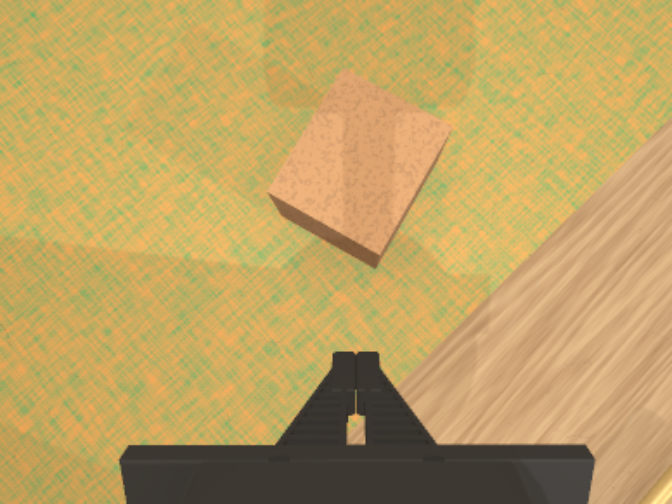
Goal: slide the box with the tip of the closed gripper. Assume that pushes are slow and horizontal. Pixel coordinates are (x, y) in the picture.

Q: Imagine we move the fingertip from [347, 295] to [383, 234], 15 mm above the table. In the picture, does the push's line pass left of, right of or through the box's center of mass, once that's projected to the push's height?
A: Right of it

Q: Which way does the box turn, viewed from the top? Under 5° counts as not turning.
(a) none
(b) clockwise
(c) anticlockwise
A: c
